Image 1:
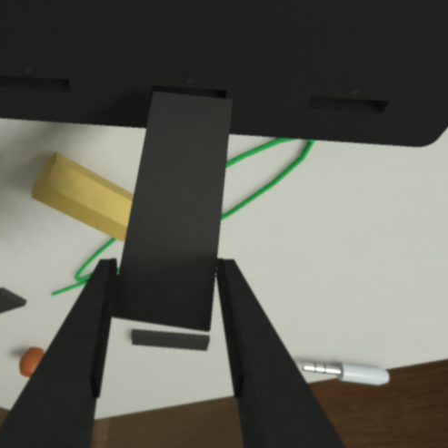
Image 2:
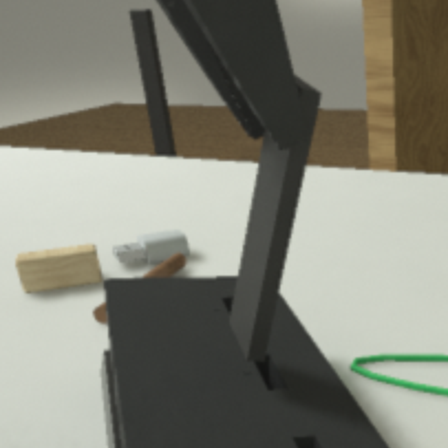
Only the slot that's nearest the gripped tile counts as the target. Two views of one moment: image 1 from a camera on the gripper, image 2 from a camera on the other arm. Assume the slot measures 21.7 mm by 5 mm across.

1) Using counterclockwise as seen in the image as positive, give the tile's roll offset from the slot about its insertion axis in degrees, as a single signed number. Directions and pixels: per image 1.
2
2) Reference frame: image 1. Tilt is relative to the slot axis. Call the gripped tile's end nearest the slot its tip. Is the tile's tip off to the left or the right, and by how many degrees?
The right, 4°
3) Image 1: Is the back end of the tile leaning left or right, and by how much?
Left, 4°
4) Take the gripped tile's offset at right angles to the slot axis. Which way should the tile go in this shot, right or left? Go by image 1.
It should go left.
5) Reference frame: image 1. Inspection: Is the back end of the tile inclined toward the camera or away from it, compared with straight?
The back end is inclined 9° away from the camera.
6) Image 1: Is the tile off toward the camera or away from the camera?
toward the camera
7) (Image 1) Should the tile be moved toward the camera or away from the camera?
away from the camera
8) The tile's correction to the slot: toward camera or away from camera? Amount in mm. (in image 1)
Away from camera, 5 mm.
